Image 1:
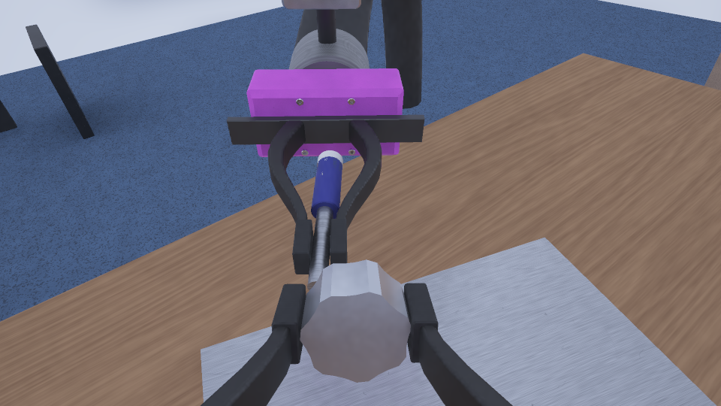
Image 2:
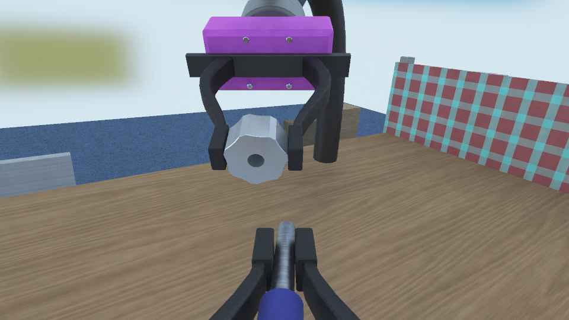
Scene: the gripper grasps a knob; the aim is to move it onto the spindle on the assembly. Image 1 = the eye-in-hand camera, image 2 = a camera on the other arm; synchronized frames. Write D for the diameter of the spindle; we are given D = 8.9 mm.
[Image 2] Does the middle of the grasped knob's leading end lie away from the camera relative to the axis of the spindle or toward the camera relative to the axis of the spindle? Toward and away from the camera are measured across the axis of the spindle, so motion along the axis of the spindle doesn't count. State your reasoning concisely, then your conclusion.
Image 2: leading end at [255, 160], spindle at [286, 229]
Image 1: leading end at [355, 301], spindle at [317, 287]
Let g be the gap along the axis, d the offset away from image 2's camera, and s the offset to the right in image 2
s ≈ -22.2 mm
In image 2 it looks 35.2 mm out along the axis: 0.52 g - 0.85 d - 0.11 s = 35.2
In image 1 it looks 3.9 mm out along the axis: 0.8 g + 0.57 d + 0.18 s = 3.9
Solving: g = 26.0 mm, d = -22.6 mm
Final answer: toward
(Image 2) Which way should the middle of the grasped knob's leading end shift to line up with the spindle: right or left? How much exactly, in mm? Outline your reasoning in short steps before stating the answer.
Leading end at [255, 160], spindle at [286, 229]
Gap along the axis ≈ 26.1 mm
Pushed straight on, it lands at [249, 179]
Its miss has a component of 46.1 px left
Scale that way ≈ 2.08 px/mm
Offset = 46.1 / 2.08 = 22.2 mm
Final answer: 22.2 mm right
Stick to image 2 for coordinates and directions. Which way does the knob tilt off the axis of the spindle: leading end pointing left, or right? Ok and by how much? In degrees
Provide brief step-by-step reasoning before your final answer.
Leading end at [255, 160]
20 mm back along its center line: [258, 139]
If it were straight, that would be at [260, 149]
The difference has a component of 3.3 px left
At about 1.68 px/mm, that's 3.3 / 1.68 = 2.0 mm
Its back end leans asin(2.0 / 20) = 6° that way, so its leading end points right
Final answer: 6 degrees right
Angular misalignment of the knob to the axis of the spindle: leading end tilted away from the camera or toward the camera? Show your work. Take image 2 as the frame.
Leading end at [255, 160]
20 mm back along its center line: [258, 139]
If it were straight, that would be at [260, 149]
The difference has a component of 10.5 px toward the camera
At about 1.6 px/mm, that's 10.5 / 1.6 = 6.6 mm
Its back end leans asin(6.6 / 20) = 19° that way, so its leading end points away from the camera
Final answer: away
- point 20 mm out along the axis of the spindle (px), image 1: [313, 326]
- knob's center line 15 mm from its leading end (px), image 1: [356, 328]
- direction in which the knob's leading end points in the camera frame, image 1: [-0.03, -0.37, 0.93]
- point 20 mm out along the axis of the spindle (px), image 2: [287, 209]
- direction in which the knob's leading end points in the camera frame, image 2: [0.00, 0.63, -0.77]
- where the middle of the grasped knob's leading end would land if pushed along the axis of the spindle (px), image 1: [356, 248]
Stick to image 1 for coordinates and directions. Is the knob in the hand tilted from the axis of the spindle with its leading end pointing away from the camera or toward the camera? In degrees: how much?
20 degrees away
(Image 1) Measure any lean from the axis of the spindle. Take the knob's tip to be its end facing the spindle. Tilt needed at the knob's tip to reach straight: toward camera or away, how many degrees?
Toward, 20°
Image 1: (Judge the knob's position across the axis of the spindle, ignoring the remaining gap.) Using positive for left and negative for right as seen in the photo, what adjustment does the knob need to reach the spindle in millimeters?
+15.6 mm
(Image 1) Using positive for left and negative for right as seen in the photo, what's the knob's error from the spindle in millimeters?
-15.6 mm
